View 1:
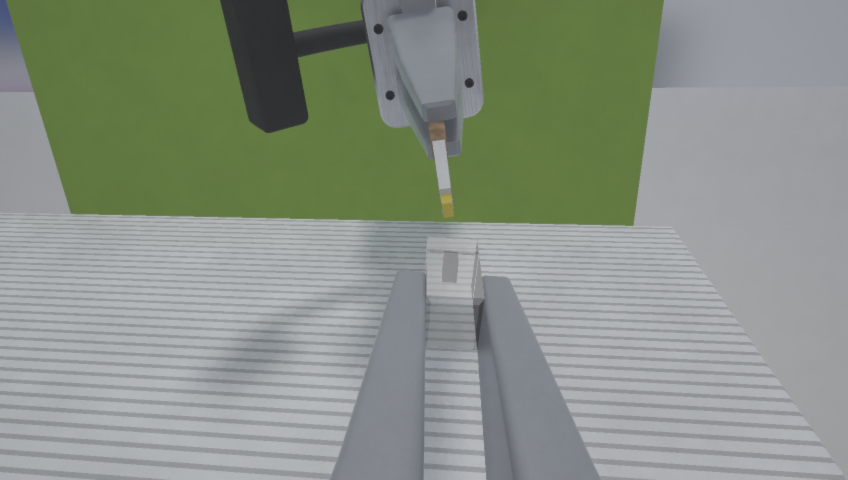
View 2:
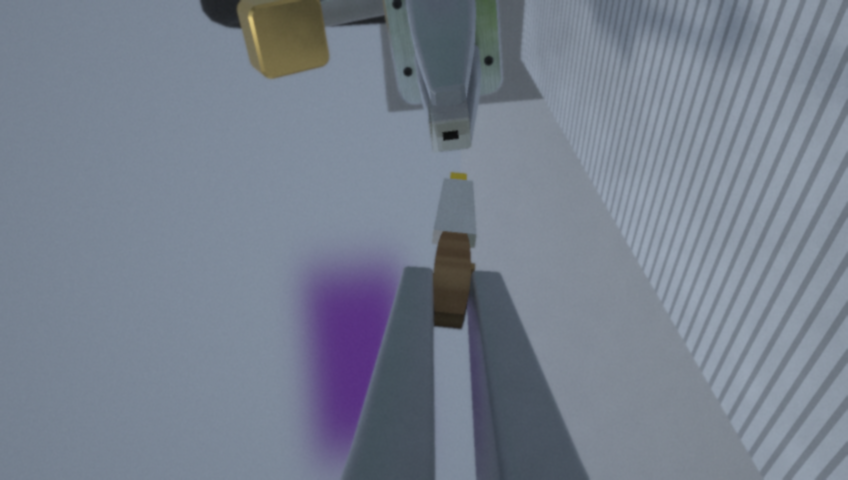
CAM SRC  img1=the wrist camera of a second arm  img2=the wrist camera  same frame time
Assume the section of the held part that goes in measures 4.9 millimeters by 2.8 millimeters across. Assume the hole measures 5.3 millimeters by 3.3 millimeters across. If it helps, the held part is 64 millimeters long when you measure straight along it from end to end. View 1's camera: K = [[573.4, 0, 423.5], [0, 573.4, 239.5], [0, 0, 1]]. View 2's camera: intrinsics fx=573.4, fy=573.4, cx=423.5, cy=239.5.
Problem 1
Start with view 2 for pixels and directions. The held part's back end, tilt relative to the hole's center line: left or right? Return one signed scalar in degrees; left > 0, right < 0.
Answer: +4
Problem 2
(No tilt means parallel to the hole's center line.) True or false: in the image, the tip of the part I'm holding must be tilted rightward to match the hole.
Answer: False
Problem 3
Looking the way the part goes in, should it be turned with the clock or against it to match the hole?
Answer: Against it
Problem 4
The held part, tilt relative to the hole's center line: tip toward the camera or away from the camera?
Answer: Away
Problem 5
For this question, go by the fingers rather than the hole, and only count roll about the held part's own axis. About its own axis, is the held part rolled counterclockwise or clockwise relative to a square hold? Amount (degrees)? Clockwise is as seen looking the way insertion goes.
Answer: 0°
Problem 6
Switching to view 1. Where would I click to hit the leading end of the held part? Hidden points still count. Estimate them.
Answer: (447, 210)
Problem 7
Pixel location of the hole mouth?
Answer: (449, 261)
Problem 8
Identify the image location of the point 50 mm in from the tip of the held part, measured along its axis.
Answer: (437, 134)
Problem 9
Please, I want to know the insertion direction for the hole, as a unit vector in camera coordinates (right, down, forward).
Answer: [-0.02, 0.51, -0.86]
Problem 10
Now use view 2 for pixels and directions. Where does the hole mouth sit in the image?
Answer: (450, 135)
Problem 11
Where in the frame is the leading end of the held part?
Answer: (458, 176)
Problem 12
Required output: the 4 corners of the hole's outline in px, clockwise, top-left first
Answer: (442, 131), (458, 129), (459, 139), (443, 141)
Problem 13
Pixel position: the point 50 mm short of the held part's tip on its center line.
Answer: (451, 277)
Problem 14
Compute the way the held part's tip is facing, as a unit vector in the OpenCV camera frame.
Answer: [0.08, -0.54, 0.84]
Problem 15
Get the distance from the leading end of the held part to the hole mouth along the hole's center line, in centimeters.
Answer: 2.81 cm
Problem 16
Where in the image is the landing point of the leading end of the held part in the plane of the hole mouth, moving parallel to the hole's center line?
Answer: (454, 135)
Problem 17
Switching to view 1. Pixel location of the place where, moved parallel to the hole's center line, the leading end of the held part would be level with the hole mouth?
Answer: (450, 266)
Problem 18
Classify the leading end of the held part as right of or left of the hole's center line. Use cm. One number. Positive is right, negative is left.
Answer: +0.01
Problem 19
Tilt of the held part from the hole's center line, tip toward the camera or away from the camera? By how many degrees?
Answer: Away, 4°
